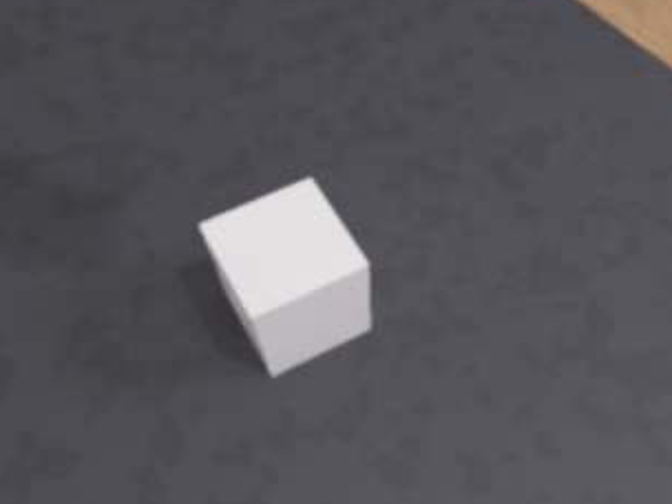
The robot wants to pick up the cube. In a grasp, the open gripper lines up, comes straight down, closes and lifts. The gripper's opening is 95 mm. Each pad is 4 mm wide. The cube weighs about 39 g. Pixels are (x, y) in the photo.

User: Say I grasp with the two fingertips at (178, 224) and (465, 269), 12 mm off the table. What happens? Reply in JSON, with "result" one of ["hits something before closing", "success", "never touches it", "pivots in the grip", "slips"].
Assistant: {"result": "slips"}
